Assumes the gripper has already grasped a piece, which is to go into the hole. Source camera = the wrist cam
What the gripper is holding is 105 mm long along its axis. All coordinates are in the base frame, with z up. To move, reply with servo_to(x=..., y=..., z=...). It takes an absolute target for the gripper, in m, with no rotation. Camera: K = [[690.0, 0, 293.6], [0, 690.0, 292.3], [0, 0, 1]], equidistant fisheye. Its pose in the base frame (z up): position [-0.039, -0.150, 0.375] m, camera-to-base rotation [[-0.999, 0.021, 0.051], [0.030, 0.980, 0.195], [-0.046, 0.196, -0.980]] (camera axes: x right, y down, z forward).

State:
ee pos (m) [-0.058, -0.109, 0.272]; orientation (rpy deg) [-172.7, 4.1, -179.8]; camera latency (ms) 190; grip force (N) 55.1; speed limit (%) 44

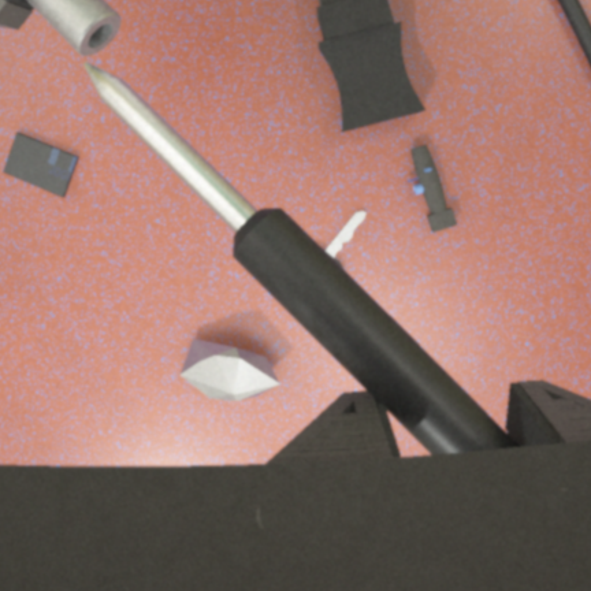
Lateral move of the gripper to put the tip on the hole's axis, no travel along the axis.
servo_to(x=-0.062, y=-0.112, z=0.272)
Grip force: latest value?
55.1 N
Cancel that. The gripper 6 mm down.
servo_to(x=-0.058, y=-0.109, z=0.266)
